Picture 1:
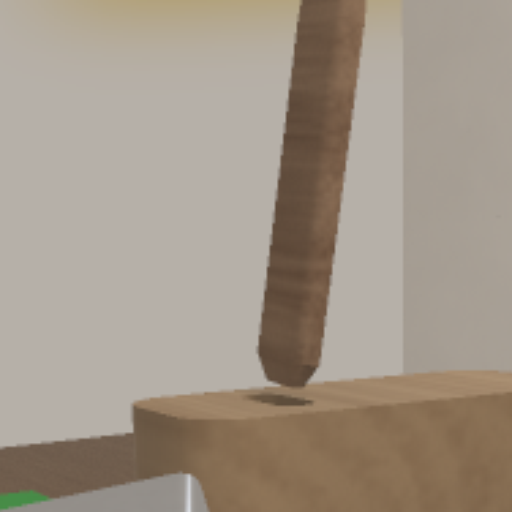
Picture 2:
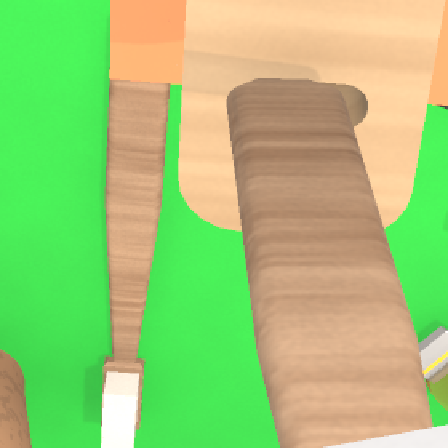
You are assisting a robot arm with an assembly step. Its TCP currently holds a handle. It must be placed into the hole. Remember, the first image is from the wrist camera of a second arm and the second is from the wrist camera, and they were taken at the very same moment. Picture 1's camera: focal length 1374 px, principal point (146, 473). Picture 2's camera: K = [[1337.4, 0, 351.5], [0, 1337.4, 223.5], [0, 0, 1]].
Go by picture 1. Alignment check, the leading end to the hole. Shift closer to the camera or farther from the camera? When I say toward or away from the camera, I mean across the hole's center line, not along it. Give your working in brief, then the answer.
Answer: Picture 1: leading end at (284, 383), hole at (277, 399)
Picture 2: leading end at (283, 89), hole at (304, 104)
Let g be the gap along the axis, d the offset away from picture 1's camera, and s the offset to the right in picture 1
s ≈ 1.2 mm
In picture 1 it looks 2.5 mm out along the axis: 0.99 g + 0.13 d = 2.5
In picture 2 it looks -2.6 mm across the axis (right is positive): -0.82 d + 0.58 s = -2.6
Solving: g = 2.0 mm, d = 4.0 mm
So: closer

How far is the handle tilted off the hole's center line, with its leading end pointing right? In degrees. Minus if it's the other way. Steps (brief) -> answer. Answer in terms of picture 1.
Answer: Leading end at (284, 383)
50 mm back along its center line: (326, 53)
If it were straight, that would be at (278, 53)
The difference has a component of 48.1 px right
At about 6.71 px/mm, that's 48.1 / 6.71 = 7.2 mm
Its tail end leans asin(7.2 / 50) = 8° that way, so its leading end points left
So: -8

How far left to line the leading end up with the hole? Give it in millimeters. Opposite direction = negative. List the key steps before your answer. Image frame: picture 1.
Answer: Leading end at (284, 383), hole at (277, 399)
Gap along the axis ≈ 2.0 mm
Pushed straight in, it lands at (284, 396)
Its miss has a component of 7.9 px right
Scale that way ≈ 6.44 px/mm
Offset = 7.9 / 6.44 = 1.2 mm
So: 1.2

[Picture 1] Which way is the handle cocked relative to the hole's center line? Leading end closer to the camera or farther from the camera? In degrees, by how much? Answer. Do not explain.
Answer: 1 degree farther

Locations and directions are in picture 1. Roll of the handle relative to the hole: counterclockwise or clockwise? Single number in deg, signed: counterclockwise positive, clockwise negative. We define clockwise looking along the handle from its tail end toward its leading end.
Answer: 1
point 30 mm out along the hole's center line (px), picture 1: (272, 202)
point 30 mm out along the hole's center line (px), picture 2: (307, 249)
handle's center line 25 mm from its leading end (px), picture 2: (303, 186)
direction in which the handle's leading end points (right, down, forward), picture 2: [-0.13, -0.50, 0.86]
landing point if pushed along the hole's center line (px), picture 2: (283, 81)

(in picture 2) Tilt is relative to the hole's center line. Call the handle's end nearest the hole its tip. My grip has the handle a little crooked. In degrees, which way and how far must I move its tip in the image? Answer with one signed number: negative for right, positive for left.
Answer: -5°

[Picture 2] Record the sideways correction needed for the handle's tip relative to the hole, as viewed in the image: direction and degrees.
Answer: Right, 5°
